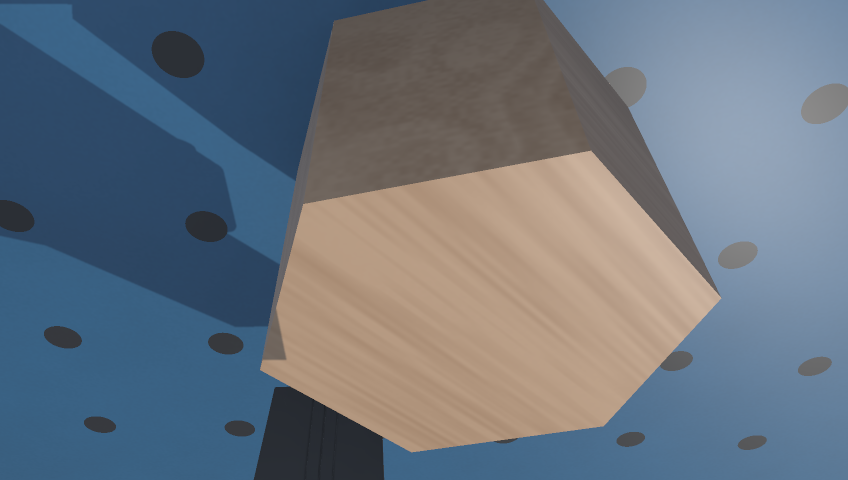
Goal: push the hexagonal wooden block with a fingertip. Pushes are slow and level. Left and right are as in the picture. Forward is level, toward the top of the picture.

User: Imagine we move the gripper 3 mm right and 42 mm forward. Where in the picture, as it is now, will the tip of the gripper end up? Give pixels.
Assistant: (320, 237)

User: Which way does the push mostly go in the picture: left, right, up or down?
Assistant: up

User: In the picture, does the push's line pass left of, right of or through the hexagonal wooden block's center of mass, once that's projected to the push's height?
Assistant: Left of it

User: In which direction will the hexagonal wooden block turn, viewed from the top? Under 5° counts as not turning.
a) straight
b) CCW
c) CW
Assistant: c
